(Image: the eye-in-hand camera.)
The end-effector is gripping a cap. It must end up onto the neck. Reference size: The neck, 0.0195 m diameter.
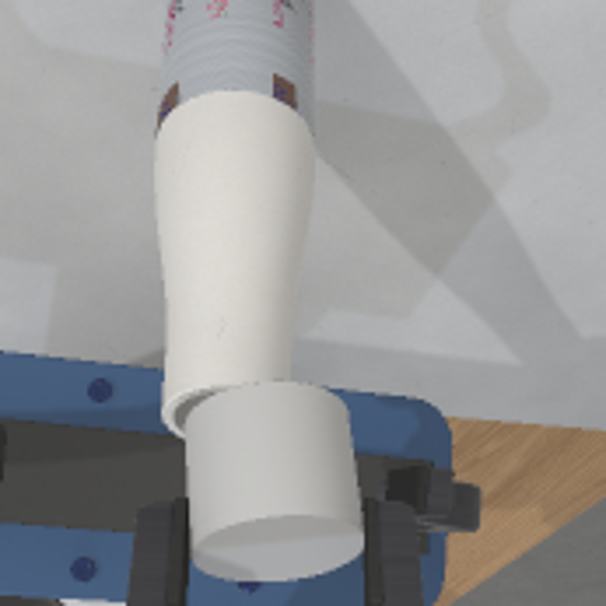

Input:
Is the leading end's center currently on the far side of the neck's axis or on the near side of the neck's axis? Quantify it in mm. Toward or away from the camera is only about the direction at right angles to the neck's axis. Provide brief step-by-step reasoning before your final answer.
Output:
Leading end at (266, 422), neck at (226, 419)
Gap along the axis ≈ 2.9 mm
Pushed straight on, it lands at (266, 405)
Its miss has a component of 14.8 px to the near side
Scale that way ≈ 3.34 px/mm
Offset = 14.8 / 3.34 = 4.4 mm
Final answer: 4.4 mm to the near side
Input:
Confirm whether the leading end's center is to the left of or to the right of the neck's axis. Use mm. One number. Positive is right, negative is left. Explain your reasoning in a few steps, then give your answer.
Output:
Leading end at (266, 422), neck at (226, 419)
Gap along the axis ≈ 2.9 mm
Pushed straight on, it lands at (266, 405)
Its miss has a component of 39.7 px right
Scale that way ≈ 6.75 px/mm
Offset = 39.7 / 6.75 = 5.9 mm
Final answer: +5.9
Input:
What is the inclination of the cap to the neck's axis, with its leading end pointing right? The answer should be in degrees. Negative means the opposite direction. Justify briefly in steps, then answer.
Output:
Leading end at (266, 422)
20 mm back along its center line: (278, 550)
If it were straight, that would be at (264, 550)
The difference has a component of 14.2 px right
At about 7.31 px/mm, that's 14.2 / 7.31 = 1.9 mm
Its rear end leans asin(1.9 / 20) = 5° that way, so its leading end points left
Final answer: -5
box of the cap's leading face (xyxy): [184, 380, 347, 459]
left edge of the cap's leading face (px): (184, 427)
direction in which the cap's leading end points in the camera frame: [-0.10, -0.89, 0.45]
